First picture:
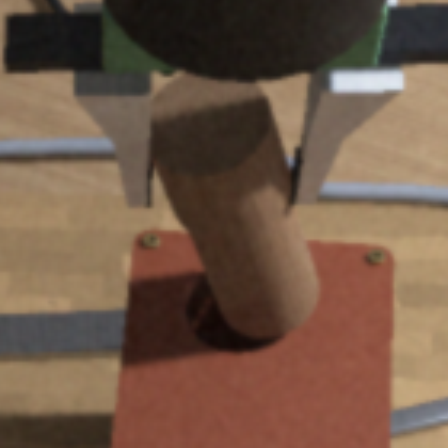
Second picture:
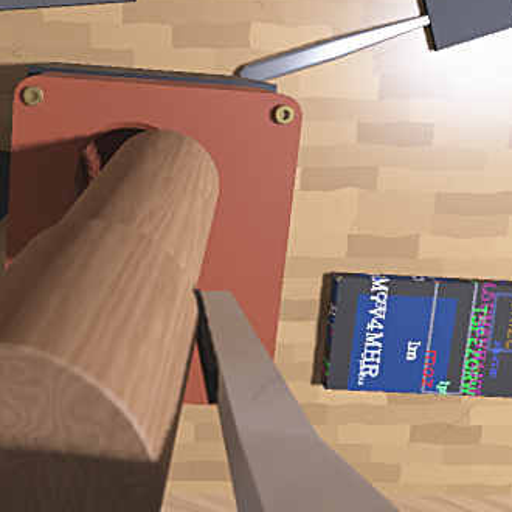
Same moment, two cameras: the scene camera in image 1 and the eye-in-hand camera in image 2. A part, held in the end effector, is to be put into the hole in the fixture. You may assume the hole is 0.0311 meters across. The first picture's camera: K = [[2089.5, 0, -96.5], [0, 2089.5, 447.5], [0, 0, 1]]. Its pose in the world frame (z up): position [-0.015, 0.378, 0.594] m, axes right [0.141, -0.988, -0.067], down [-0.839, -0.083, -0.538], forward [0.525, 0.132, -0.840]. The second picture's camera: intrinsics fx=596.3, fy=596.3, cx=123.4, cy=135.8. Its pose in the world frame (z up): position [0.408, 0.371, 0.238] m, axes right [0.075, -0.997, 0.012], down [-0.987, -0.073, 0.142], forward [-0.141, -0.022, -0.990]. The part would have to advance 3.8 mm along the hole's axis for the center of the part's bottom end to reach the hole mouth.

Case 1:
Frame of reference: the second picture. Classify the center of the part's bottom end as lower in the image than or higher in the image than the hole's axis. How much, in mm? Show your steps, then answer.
Tip at (164, 180), hole at (129, 182)
Gap along the axis ≈ 3.8 mm
Pushed straight in, it lands at (163, 177)
Its miss has a component of 5.5 px up in the image
Scale that way ≈ 3.46 px/mm
Offset = 5.5 / 3.46 = 1.6 mm
Answer: Higher, 1.6 mm

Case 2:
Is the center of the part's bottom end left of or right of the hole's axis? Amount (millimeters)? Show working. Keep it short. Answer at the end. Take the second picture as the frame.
Tip at (164, 180), hole at (129, 182)
Gap along the axis ≈ 3.8 mm
Pushed straight in, it lands at (163, 177)
Its miss has a component of 34.0 px right
Scale that way ≈ 3.53 px/mm
Offset = 34.0 / 3.53 = 9.6 mm
Answer: Right, 9.6 mm

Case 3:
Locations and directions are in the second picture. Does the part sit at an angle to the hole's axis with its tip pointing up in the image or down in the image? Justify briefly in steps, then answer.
Tip at (164, 180)
50 mm back along its center line: (121, 267)
If it were straight, that would be at (184, 235)
The difference has a component of 34.8 px down in the image
At about 4.91 px/mm, that's 34.8 / 4.91 = 7.1 mm
Its back end leans asin(7.1 / 50) = 8° that way, so its tip points up in the image
Answer: Up

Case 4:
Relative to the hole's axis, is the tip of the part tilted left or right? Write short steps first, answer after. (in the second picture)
Tip at (164, 180)
50 mm back along its center line: (121, 267)
If it were straight, that would be at (184, 235)
The difference has a component of 62.5 px left
At about 5.1 px/mm, that's 62.5 / 5.1 = 12.3 mm
Its back end leans asin(12.3 / 50) = 14° that way, so its tip points right
Answer: Right

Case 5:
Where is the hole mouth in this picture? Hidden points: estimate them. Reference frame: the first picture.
(237, 307)

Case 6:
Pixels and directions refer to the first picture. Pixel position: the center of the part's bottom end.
(269, 296)

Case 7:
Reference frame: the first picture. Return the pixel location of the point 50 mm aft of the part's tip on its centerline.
(240, 214)

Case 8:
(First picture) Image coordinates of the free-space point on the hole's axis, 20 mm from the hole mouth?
(241, 267)

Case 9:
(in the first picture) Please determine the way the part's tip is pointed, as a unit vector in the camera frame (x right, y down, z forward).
[0.32, 0.40, 0.86]

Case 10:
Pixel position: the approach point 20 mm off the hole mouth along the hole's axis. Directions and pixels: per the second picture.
(130, 200)

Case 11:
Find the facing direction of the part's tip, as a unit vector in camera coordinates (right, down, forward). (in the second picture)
[0.23, -0.28, 0.93]

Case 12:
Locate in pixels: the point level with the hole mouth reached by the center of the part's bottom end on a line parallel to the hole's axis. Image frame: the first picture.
(268, 303)

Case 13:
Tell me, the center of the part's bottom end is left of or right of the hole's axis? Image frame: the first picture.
Right

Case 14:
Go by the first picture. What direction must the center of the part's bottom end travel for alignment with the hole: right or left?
Left
